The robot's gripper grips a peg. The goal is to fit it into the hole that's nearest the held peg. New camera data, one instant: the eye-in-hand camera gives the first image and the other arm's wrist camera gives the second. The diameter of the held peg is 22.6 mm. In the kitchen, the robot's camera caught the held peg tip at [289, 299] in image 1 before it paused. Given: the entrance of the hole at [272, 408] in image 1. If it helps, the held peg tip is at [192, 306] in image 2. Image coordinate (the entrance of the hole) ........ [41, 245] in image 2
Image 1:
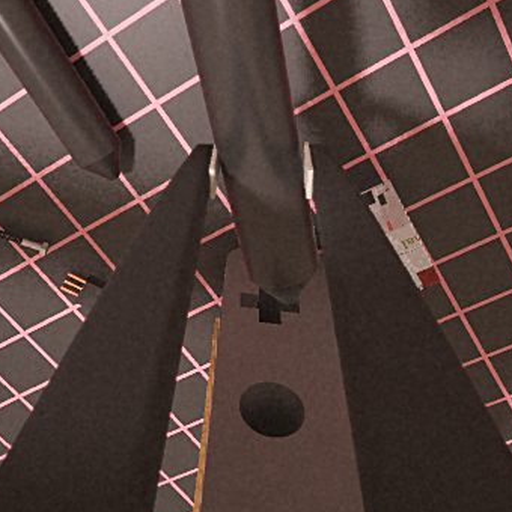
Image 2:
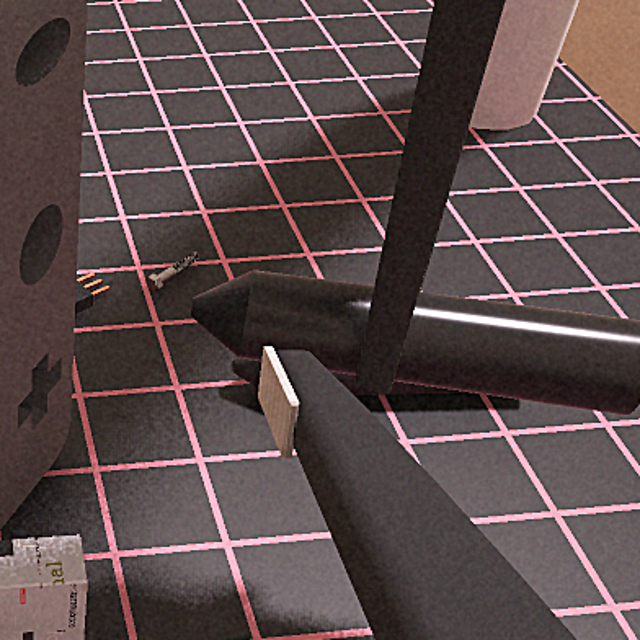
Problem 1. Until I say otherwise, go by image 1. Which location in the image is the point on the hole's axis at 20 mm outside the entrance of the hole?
[280, 365]
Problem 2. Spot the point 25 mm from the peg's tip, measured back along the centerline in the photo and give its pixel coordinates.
[275, 232]
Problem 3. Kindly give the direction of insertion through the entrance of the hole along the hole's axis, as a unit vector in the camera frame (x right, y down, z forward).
[-0.11, 0.90, 0.42]
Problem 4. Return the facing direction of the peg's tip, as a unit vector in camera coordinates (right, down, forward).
[0.20, 0.89, 0.41]
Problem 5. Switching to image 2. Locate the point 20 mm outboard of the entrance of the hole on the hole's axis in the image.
[106, 268]
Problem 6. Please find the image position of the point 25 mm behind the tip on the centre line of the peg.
[291, 320]
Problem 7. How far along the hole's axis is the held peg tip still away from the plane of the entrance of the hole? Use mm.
44.7 mm
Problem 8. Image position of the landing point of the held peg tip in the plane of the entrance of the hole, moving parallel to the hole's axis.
[42, 252]
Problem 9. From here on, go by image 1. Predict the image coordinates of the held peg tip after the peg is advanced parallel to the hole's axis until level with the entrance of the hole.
[270, 401]
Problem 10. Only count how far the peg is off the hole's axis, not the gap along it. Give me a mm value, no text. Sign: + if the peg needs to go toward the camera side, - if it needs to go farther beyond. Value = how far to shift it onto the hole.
2.7
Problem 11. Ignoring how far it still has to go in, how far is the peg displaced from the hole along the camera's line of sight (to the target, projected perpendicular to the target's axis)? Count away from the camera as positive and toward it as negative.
+2.7 mm
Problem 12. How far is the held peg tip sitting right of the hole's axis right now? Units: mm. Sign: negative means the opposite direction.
-1.1
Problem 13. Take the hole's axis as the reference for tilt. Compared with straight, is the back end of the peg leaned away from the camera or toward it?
Toward the camera
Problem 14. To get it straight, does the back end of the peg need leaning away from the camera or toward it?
Away from the camera
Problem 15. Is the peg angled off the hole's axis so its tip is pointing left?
no
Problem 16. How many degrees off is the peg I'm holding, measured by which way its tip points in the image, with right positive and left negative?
17°
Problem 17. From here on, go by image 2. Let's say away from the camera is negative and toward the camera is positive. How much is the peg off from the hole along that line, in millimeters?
-2.4 mm
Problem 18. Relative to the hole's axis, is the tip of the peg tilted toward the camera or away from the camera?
toward
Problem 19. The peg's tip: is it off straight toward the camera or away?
Toward, by 13°.
